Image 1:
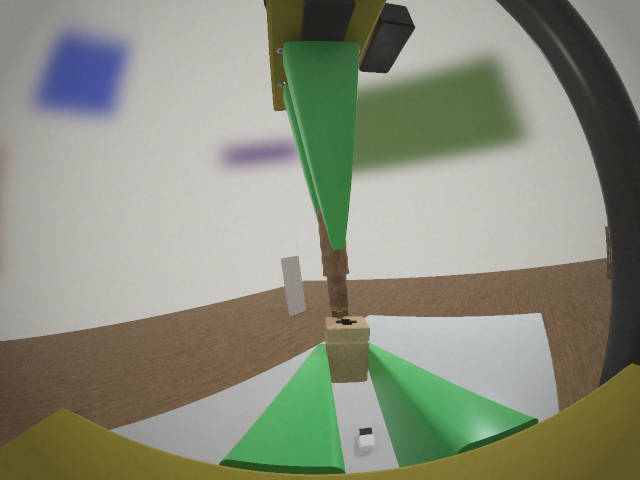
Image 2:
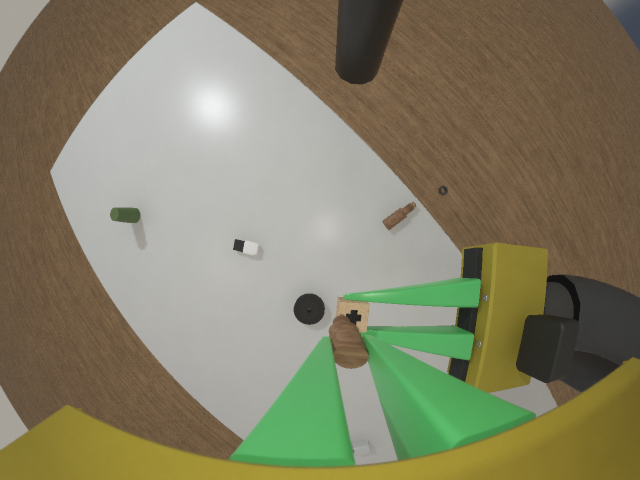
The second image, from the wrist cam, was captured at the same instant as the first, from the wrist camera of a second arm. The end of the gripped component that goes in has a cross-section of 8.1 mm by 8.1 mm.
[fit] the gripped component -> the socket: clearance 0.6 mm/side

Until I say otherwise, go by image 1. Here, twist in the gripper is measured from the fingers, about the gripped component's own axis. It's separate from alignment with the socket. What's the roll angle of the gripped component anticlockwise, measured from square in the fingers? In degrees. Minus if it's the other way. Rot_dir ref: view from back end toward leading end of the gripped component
-10
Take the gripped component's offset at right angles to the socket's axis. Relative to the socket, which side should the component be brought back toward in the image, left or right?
Right
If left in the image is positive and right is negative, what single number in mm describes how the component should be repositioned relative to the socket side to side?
-3 mm
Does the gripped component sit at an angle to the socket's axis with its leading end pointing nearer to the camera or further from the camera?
further
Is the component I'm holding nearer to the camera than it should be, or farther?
It's farther than it should be.
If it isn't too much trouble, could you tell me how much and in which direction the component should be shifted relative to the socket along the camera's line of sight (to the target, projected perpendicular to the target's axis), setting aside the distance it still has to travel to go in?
8 mm toward the camera
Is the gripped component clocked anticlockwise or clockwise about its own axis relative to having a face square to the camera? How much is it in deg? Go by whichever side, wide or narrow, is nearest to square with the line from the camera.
Unclear from this view: somewhere between 23° clockwise and 7° anticlockwise. I'd look again from closer, or from another side.
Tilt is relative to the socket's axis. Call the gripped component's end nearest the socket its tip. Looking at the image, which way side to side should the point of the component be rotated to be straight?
Left
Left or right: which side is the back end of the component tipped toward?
Left
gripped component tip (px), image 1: [340, 316]
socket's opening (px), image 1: [346, 321]
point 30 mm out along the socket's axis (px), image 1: [347, 258]
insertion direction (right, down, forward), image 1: [-0.01, 1.00, -0.03]
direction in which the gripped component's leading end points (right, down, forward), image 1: [0.10, 0.99, -0.01]
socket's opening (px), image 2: [353, 317]
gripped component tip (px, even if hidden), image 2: [340, 320]
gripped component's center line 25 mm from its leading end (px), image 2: [344, 334]
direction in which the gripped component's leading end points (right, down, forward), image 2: [-0.03, 0.01, 1.00]
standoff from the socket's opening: 1 mm
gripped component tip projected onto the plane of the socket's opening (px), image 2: [340, 319]
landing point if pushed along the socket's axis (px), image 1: [340, 317]
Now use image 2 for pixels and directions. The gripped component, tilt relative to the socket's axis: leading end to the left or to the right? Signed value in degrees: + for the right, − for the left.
-1
